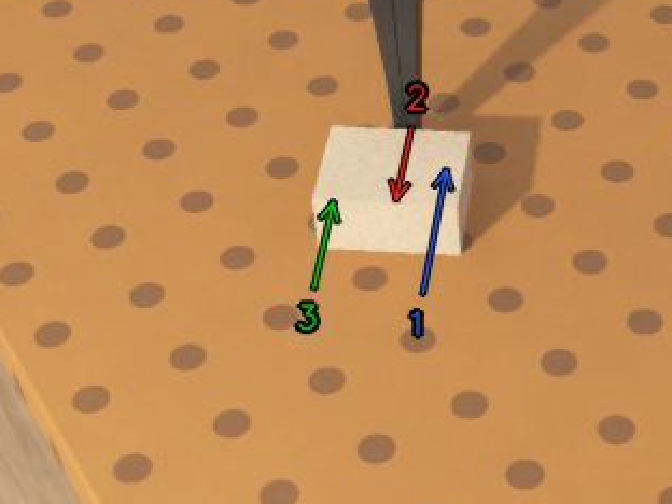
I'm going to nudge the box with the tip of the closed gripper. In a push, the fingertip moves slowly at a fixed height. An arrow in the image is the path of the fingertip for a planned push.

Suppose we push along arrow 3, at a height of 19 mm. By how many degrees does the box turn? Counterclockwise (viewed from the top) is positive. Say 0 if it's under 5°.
-17
